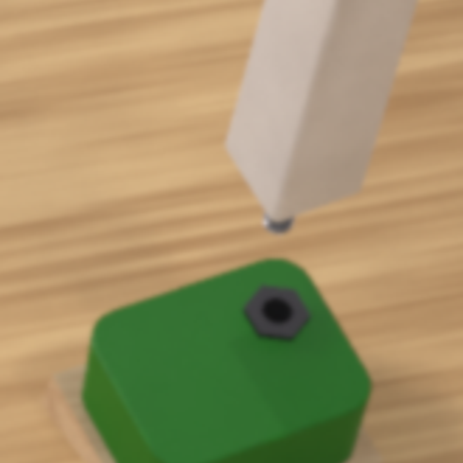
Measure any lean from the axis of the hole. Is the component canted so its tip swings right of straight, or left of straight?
Left

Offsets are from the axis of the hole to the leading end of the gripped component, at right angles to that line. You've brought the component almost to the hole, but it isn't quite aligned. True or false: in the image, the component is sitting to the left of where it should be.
True

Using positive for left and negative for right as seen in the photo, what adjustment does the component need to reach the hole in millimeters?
-4 mm

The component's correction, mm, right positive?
4 mm
